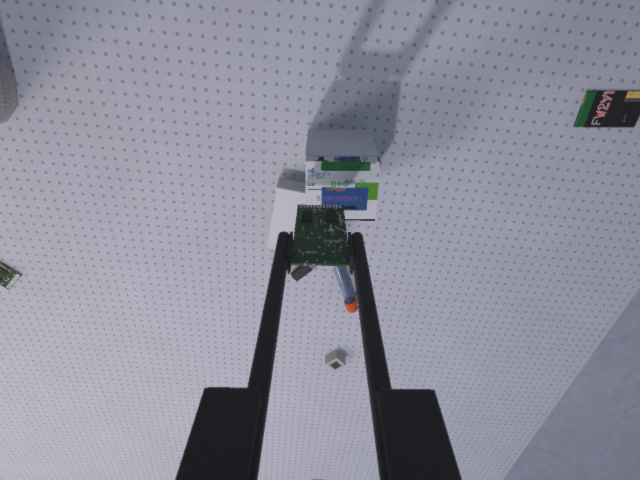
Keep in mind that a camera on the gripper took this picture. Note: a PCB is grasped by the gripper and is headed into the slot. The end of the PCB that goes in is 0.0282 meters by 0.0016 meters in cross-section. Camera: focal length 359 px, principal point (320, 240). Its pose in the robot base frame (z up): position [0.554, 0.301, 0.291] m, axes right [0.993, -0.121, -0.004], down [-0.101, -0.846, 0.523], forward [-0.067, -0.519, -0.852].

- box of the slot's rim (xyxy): [314, 206, 357, 209]
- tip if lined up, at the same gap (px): (336, 218)
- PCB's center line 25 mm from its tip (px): (320, 225)
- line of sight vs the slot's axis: 26°

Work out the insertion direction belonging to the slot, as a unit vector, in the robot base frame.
[0.00, 0.00, -1.00]

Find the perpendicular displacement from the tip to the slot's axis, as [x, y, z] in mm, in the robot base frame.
[9.2, -10.2, 0.0]
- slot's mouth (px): (336, 207)

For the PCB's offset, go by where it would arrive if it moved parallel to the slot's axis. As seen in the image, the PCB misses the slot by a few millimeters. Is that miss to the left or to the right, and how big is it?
To the left, 9.9 mm

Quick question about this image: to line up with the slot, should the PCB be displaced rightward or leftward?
It should be displaced rightward.

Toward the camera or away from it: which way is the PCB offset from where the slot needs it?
Toward
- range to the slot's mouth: 24.2 cm
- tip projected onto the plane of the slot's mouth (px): (320, 195)

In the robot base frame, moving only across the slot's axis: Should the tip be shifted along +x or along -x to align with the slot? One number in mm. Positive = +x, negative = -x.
9.2

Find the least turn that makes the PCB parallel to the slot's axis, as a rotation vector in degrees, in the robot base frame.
[0, 0, 0]
